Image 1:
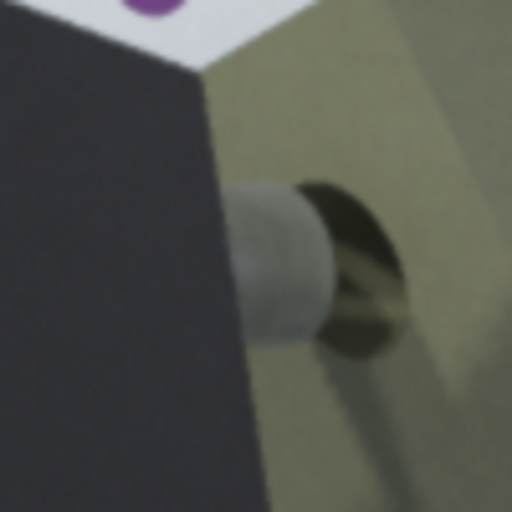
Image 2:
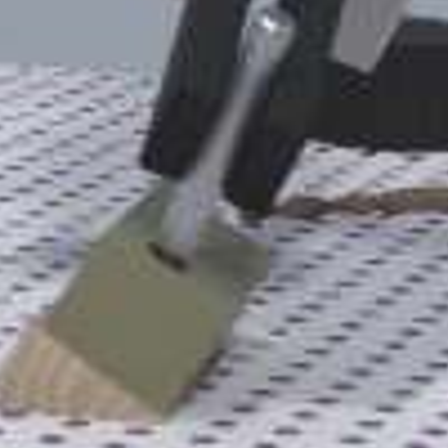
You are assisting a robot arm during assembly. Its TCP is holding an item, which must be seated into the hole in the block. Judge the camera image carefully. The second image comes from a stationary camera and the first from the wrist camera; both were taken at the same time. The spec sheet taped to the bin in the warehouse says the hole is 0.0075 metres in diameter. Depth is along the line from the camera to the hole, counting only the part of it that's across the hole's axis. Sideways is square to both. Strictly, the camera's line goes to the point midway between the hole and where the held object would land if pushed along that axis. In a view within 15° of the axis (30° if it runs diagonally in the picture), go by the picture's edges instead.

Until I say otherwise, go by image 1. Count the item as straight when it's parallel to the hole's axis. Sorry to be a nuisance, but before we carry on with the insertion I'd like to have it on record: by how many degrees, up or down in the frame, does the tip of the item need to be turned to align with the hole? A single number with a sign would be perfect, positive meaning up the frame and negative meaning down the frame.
+13°

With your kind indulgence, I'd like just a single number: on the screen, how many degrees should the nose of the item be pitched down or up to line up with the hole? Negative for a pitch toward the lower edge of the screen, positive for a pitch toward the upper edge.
+13°

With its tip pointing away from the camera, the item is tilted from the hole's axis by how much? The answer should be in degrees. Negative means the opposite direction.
8
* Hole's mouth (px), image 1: [339, 271]
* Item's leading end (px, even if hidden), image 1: [283, 264]
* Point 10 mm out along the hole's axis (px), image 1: [159, 349]
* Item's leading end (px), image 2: [174, 247]
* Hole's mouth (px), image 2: [166, 257]
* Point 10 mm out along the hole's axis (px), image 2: [201, 206]
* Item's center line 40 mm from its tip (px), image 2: [269, 33]
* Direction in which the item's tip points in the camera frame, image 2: [-0.35, 0.87, 0.34]
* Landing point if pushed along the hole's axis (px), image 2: [166, 259]
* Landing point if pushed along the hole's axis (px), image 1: [324, 246]
